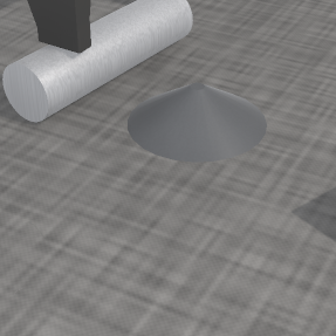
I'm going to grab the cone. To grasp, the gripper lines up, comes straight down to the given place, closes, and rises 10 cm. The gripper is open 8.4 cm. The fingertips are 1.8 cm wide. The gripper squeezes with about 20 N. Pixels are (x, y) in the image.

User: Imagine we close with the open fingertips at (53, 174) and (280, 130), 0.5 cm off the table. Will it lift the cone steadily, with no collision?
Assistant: No
